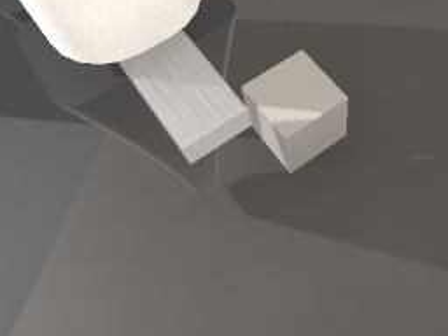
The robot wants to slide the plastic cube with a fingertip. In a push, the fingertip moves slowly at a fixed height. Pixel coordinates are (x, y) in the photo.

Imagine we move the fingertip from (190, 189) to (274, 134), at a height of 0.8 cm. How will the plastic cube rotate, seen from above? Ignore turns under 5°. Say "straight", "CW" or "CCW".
straight
